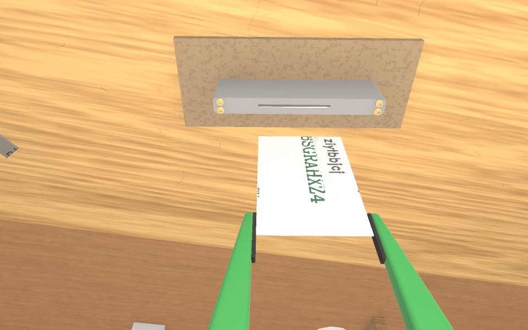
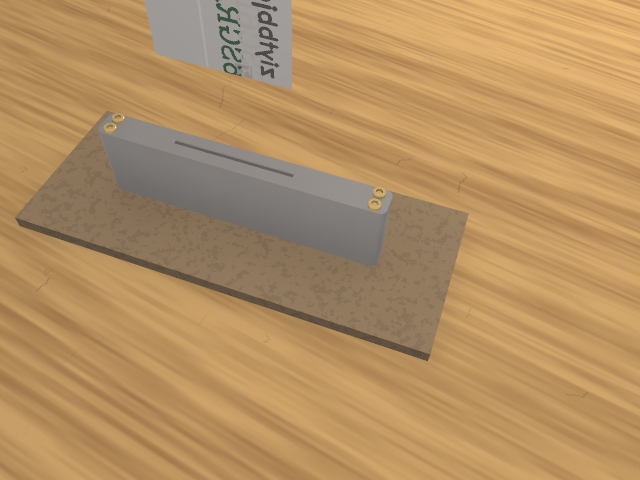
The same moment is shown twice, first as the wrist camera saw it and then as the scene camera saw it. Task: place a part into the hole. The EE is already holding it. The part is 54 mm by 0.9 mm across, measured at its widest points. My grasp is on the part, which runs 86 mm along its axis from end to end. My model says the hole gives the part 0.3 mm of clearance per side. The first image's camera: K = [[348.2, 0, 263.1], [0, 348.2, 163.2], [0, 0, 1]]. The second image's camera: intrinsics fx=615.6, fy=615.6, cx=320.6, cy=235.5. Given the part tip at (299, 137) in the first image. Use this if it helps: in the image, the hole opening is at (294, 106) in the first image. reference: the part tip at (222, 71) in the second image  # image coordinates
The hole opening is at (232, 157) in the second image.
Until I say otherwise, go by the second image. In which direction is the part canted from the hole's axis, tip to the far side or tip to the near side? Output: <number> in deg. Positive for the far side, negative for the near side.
0
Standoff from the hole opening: 45 mm
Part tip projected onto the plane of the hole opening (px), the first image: (294, 106)
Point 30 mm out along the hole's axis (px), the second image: (226, 102)
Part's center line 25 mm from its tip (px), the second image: (215, 9)
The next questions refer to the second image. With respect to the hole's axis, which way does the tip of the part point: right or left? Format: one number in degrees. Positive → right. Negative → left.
0
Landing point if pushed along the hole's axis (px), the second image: (232, 158)
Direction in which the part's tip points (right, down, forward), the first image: [0.00, -0.59, 0.81]
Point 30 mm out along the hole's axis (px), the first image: (297, 125)
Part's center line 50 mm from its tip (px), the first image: (307, 185)
